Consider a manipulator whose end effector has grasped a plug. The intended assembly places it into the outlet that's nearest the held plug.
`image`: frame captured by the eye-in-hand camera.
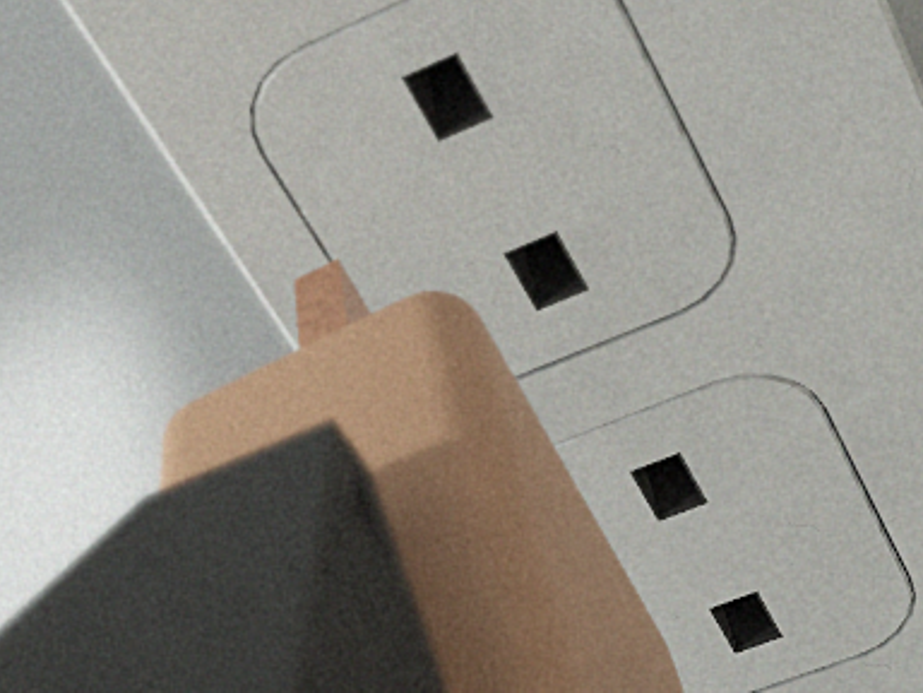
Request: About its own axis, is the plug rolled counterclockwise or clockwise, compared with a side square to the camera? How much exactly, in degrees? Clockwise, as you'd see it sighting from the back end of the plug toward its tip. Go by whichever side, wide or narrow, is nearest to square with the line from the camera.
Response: 19 degrees counterclockwise
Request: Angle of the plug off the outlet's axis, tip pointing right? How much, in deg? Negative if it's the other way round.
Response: -2
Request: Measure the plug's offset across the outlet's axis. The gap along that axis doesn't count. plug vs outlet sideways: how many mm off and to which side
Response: 12.0 mm, left
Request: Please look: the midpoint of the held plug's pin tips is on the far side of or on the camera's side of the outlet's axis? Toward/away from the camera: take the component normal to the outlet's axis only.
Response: Far side
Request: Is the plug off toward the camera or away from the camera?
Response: away from the camera
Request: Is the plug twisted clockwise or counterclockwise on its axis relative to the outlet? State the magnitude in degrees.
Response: 0 degrees
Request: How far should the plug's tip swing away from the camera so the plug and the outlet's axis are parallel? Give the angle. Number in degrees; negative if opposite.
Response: -9
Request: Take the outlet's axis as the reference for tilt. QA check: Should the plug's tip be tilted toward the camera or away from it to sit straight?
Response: The tip should be tilted 9° toward the camera.
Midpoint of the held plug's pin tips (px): (396, 401)
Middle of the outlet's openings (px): (498, 187)
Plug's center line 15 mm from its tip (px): (418, 528)
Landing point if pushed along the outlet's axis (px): (377, 245)
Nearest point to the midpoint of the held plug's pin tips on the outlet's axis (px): (535, 337)
